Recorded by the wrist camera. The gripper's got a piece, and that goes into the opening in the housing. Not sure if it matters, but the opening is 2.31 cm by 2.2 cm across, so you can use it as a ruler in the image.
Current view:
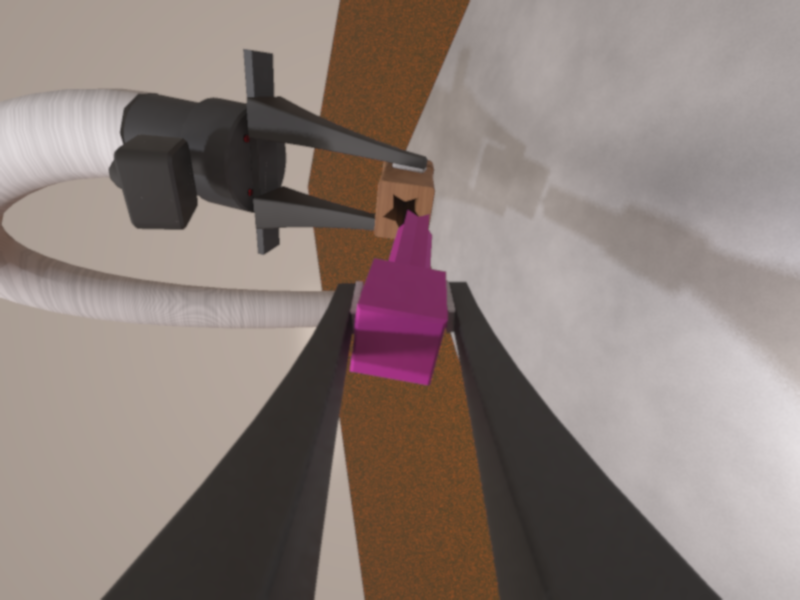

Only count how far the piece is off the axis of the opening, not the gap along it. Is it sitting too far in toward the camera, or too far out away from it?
Too far out away from it

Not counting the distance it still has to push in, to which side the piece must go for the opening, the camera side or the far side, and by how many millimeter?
To the camera side, 1.7 mm.

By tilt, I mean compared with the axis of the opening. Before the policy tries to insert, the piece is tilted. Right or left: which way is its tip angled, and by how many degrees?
Right, 3 degrees

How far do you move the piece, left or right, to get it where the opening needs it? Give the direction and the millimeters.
7.1 mm left

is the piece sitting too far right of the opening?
yes

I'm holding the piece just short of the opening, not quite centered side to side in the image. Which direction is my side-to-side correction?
Leftward.
